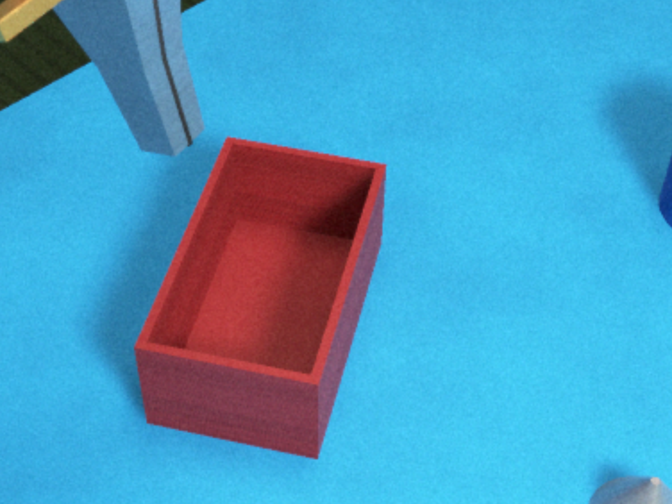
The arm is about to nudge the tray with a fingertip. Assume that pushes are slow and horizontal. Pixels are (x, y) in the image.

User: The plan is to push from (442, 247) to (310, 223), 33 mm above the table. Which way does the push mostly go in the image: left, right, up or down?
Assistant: left

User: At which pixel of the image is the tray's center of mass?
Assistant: (270, 298)

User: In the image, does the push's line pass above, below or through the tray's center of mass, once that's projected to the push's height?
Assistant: Above it

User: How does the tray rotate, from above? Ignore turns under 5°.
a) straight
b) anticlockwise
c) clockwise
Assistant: b
